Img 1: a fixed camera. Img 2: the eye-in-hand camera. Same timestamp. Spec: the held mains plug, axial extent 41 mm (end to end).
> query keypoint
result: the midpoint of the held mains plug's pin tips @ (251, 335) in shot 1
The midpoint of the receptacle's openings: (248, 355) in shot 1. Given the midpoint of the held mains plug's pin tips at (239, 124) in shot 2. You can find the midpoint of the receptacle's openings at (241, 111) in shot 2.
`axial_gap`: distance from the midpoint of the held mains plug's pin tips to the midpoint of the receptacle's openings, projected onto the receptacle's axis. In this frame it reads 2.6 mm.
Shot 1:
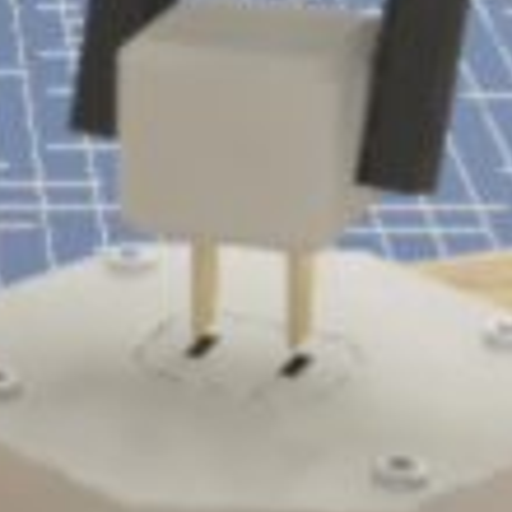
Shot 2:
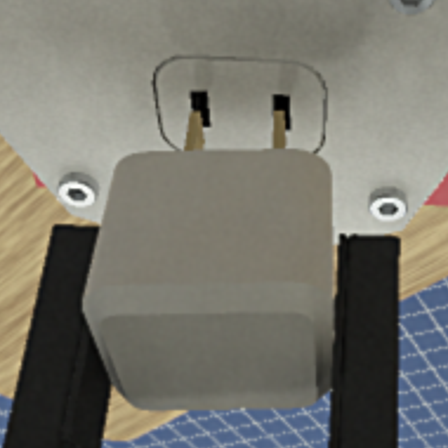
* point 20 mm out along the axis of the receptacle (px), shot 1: (256, 209)
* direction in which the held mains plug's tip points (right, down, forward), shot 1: [-0.03, 0.92, 0.39]
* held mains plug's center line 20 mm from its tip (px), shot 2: (228, 227)
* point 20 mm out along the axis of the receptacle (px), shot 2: (223, 207)
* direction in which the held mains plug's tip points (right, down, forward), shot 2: [-0.02, -0.70, 0.72]
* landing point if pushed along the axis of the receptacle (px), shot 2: (241, 113)
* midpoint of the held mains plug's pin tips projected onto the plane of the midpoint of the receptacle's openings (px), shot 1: (249, 354)

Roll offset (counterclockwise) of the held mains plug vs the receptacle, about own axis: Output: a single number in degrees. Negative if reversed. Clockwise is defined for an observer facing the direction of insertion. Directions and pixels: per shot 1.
2

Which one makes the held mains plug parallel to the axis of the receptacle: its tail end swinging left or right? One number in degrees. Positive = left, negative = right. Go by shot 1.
-2

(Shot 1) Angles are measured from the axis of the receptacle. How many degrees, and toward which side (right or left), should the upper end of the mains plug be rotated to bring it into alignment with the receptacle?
2° to the right

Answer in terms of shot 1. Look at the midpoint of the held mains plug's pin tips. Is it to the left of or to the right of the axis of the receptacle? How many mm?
0.1 mm right

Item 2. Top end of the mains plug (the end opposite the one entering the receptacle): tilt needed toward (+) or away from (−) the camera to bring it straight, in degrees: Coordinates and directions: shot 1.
3°

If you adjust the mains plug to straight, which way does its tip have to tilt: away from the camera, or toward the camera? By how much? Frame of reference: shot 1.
Away from the camera, 3 degrees

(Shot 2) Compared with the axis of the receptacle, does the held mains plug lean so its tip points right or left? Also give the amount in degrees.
3° left

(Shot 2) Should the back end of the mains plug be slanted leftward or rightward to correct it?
It should be slanted leftward.
